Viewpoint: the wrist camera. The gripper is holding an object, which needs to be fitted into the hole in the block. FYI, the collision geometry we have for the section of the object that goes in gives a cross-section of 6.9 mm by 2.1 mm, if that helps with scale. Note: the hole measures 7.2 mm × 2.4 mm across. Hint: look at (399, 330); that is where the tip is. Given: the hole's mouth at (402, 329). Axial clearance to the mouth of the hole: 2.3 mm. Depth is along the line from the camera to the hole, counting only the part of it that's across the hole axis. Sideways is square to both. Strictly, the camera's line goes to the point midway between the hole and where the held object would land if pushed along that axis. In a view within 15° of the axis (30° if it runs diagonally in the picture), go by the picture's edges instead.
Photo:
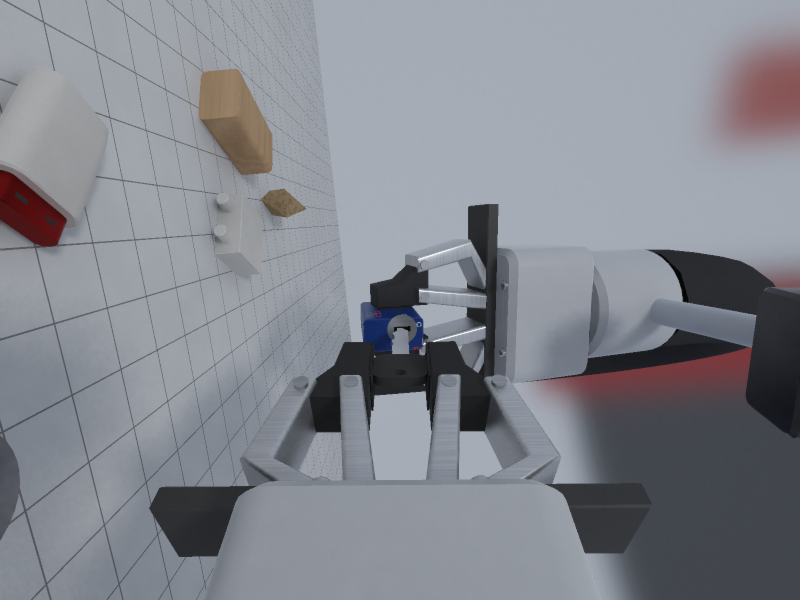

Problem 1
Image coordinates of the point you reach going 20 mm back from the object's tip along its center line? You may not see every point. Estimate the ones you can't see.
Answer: (399, 349)
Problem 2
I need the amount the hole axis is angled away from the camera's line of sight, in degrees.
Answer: 15.8
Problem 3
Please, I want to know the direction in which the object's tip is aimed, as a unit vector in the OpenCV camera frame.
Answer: [0.00, -0.30, 0.95]
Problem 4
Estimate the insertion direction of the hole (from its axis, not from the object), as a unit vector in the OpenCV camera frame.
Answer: [-0.12, -0.17, 0.98]
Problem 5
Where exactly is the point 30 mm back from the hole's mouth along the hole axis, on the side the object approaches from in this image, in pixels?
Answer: (412, 349)
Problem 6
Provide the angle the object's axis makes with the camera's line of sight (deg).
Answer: 21.5
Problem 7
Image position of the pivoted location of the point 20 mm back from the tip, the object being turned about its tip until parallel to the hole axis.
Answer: (406, 343)
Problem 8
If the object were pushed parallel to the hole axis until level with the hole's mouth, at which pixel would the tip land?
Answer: (399, 329)
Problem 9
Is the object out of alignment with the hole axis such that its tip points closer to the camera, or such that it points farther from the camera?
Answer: closer
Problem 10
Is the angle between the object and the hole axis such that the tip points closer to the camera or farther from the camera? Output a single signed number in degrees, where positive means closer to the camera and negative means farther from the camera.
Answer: 3.5
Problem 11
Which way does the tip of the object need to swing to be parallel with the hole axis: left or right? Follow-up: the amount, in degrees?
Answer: 9.4° left
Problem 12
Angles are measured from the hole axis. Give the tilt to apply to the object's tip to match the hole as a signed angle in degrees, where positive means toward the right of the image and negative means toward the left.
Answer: -9.4°
